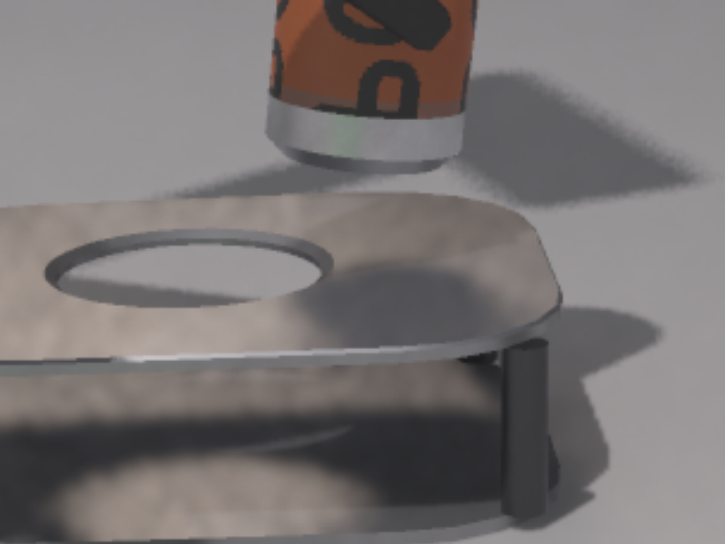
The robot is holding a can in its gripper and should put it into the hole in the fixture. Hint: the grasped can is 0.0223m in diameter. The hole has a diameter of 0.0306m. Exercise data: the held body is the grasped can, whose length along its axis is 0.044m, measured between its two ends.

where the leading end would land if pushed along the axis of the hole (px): (362, 252)
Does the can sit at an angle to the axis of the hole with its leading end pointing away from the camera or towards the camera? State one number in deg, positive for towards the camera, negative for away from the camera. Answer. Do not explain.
+2
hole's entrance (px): (188, 266)
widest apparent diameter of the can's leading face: 160 px
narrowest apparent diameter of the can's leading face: 31 px
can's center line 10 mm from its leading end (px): (370, 70)
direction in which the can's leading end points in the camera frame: [-0.07, 0.94, 0.33]
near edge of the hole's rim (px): (185, 304)
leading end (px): (361, 157)
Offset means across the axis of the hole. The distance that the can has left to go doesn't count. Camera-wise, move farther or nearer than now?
Nearer
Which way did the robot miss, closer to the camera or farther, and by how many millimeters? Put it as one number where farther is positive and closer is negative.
+3.5 mm
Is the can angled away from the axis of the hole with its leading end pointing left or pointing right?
left
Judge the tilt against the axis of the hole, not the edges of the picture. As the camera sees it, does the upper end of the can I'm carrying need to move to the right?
No
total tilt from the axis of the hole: 7 degrees
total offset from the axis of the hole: 0.0203 m
